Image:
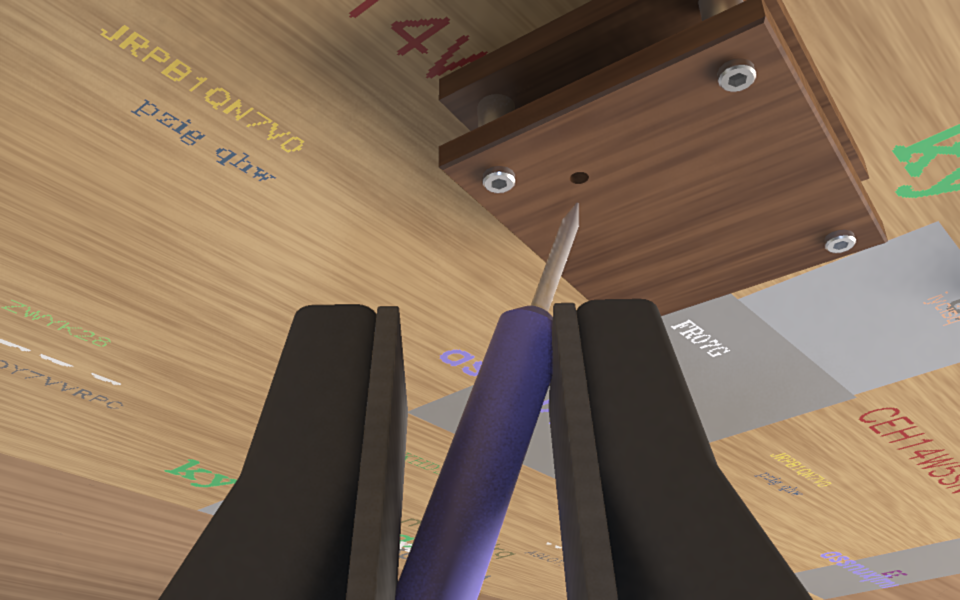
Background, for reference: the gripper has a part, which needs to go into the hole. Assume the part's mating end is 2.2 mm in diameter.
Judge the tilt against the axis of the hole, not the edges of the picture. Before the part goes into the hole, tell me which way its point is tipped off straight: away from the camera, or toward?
Away
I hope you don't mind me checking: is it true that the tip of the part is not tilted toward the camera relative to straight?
Yes
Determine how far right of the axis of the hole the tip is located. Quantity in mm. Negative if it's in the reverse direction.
-0.5
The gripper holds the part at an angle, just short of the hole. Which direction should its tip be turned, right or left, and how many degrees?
Left, 20 degrees
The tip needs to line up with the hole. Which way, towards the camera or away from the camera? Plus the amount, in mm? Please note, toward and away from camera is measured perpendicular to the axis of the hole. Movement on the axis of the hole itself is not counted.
Away, 2.7 mm
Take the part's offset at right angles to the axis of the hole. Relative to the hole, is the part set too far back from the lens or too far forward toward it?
Too far forward toward the lens, 2.7 mm.
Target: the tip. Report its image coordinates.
(577, 203)
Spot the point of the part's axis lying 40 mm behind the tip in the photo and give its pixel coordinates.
(469, 500)
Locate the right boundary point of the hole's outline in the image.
(588, 176)
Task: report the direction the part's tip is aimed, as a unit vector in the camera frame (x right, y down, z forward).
[0.32, -0.81, 0.50]
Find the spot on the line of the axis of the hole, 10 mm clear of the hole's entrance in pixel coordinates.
(585, 241)
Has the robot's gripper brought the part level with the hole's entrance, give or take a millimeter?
No
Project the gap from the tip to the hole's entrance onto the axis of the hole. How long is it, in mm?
6.1 mm
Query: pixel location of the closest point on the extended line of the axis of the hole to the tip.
(582, 216)
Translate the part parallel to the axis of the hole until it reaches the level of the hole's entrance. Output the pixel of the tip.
(573, 165)
